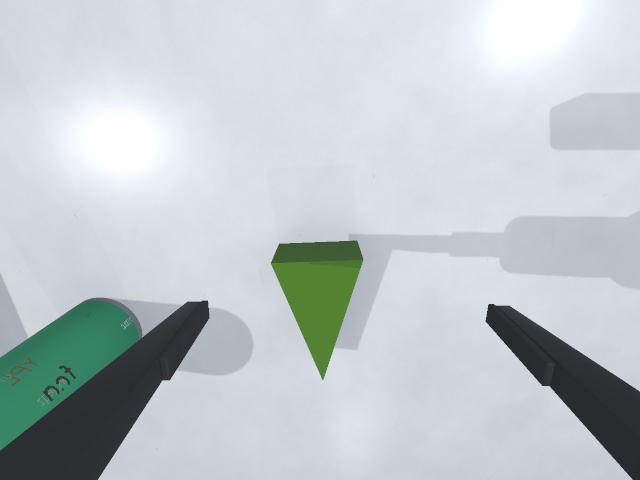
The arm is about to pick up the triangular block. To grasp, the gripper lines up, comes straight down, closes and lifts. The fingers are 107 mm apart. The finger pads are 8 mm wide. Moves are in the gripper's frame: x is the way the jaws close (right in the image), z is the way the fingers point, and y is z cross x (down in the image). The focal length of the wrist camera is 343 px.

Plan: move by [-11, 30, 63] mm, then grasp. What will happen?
The fingers miss it, and close on air.

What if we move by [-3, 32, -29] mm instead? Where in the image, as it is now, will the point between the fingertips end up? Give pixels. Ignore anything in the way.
[342, 441]

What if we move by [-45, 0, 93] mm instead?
[268, 240]

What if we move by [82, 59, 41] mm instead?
[489, 373]

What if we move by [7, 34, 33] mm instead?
[354, 339]

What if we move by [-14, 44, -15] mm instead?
[309, 433]

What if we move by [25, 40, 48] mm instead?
[385, 335]

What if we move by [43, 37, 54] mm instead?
[414, 323]
